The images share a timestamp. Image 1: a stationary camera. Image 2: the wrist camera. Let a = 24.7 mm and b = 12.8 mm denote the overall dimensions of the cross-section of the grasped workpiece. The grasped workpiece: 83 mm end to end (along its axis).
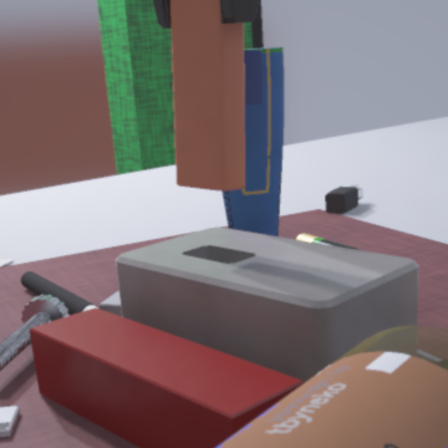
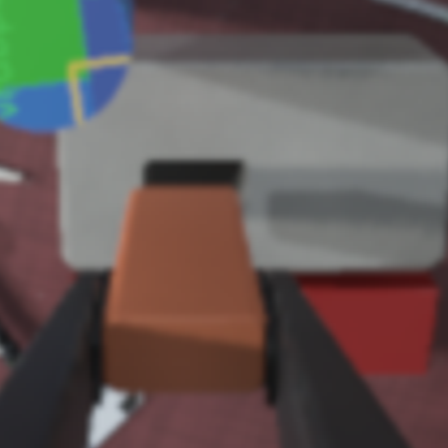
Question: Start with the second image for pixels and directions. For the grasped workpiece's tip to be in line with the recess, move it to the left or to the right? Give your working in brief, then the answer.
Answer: Tip at (183, 214), recess at (195, 187)
Gap along the axis ≈ 23.8 mm
Pushed straight in, it lands at (183, 182)
Its miss has a component of 12.0 px to the left
Scale that way ≈ 4.03 px/mm
Offset = 12.0 / 4.03 = 3.0 mm
Answer: Right
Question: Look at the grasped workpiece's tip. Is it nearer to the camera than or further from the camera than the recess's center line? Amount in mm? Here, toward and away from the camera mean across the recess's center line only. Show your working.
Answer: The second image: tip at (183, 214), recess at (195, 187)
The first image: tip at (210, 187), recess at (218, 254)
Let g be the gap along the axis, d the offset away from the second image's camera, and s the offset to the right in the second image
s ≈ -3.0 mm
In the second image it looks 5.9 mm out along the axis: 0.31 g + 0.95 d + 0.02 s = 5.9
In the first image it looks 23.8 mm out along the axis: 0.97 g - 0.18 d - 0.19 s = 23.8
Solving: g = 23.7 mm, d = -1.5 mm
Answer: Nearer, 1.5 mm
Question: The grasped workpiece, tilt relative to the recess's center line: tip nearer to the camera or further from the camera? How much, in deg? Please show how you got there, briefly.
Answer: If it were straight, the grasped workpiece would be seen about 19° from end-on
It's seen about 15° from end-on
Its back end leans 19 - 15 = 4° nearer to the camera, so its tip points further from the camera
Answer: Further, 4 degrees
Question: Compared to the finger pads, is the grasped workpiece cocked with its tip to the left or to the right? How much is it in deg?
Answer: 0 degrees
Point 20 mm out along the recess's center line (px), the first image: (214, 199)
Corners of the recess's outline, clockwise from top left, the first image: (177, 253), (207, 244), (260, 254), (230, 264)
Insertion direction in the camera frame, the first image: [0.06, 0.95, 0.32]
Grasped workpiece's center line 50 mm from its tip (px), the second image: (184, 286)
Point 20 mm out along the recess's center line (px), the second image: (196, 214)
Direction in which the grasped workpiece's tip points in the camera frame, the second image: [0.00, -0.14, 0.99]
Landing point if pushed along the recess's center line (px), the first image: (215, 252)
